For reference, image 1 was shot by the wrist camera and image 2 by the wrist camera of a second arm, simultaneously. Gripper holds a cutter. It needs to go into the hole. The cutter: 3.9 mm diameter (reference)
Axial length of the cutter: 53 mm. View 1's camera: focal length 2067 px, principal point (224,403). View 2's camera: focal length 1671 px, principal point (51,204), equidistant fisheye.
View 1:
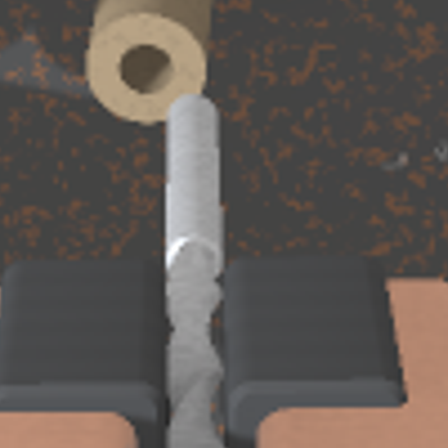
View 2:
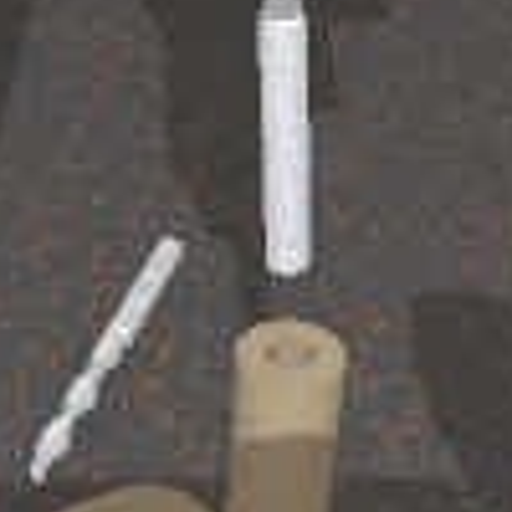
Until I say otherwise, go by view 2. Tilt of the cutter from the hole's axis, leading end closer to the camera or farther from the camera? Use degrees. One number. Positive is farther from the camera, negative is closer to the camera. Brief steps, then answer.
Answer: Leading end at (288,265)
20 mm back along its center line: (283,56)
If it were straight, that would be at (302,60)
The difference has a component of 2.7 px farther from the camera
At about 5.69 px/mm, that's 2.7 / 5.69 = 0.5 mm
Its rear end leans asin(0.5 / 20) = 1° that way, so its leading end points closer to the camera
Final answer: -1
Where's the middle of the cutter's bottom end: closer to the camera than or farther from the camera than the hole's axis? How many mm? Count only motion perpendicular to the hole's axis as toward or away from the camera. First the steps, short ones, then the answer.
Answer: View 2: leading end at (288,265), hole at (291,353)
View 1: leading end at (192,115), hole at (146,69)
Let g be the gap along the axis, d the offset away from view 2's camera, and s the offset to the right in view 2
s ≈ -0.9 mm
In view 2 it looks 7.6 mm out along the axis: 0.8 g + 0.61 d = 7.6
In view 1 it looks 4.0 mm across the axis (right is positive): 0.98 d - 0.22 s = 4.0
Solving: g = 6.5 mm, d = 3.9 mm
Final answer: 3.9 mm farther
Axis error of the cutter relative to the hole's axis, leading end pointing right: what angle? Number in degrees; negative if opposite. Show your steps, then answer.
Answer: Leading end at (288,265)
20 mm back along its center line: (283,56)
If it were straight, that would be at (302,60)
The difference has a component of 19.7 px left
At about 12.39 px/mm, that's 19.7 / 12.39 = 1.6 mm
Its rear end leans asin(1.6 / 20) = 5° that way, so its leading end points right
Final answer: 5
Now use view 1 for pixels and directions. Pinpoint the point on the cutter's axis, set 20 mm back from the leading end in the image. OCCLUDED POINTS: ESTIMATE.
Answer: (194,236)
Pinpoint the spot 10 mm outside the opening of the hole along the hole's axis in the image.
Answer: (138,130)
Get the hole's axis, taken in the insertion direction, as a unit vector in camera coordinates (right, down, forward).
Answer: [0.03, -0.59, 0.80]
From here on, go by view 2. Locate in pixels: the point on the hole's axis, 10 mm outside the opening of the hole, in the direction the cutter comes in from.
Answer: (299,258)
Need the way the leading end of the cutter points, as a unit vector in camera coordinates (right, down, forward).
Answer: [0.09, 0.86, 0.50]
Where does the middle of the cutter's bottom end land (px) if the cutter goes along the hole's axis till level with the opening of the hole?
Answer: (283,326)
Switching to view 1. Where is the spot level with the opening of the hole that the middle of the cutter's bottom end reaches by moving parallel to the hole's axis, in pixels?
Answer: (195,76)
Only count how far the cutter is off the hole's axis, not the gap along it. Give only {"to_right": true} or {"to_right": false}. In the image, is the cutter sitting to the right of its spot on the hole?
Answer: {"to_right": true}
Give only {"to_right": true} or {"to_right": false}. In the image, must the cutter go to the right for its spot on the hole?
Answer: {"to_right": false}
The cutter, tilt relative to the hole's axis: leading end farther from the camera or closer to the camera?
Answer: farther
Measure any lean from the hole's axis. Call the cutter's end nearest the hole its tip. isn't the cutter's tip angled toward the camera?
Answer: no
